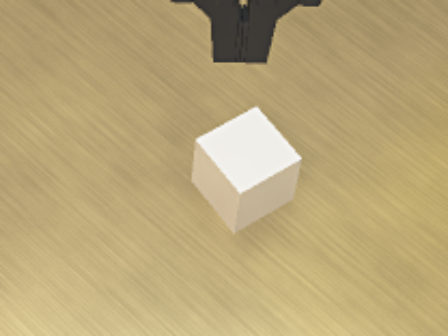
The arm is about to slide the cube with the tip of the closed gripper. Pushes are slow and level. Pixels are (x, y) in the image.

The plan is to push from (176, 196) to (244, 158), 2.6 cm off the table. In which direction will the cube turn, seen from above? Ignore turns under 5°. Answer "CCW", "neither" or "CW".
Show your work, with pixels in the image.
In the image, it goes mostly right.
The center of mass is at (245, 169). Projected to the push's height, it's at (247, 156).
The push's line passes through the center of mass.
Pushing right, through the center of mass, slides it with almost no turn.
Answer: neither
